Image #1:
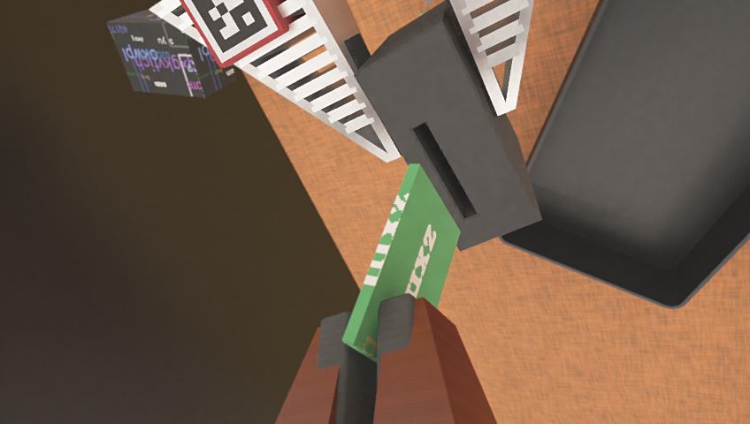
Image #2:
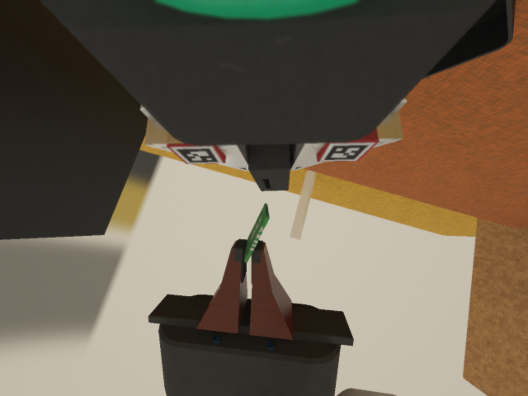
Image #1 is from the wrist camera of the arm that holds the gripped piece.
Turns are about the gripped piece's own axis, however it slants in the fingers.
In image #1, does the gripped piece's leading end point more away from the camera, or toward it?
Away
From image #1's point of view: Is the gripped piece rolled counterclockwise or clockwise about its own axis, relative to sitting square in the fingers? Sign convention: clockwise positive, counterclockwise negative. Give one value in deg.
9
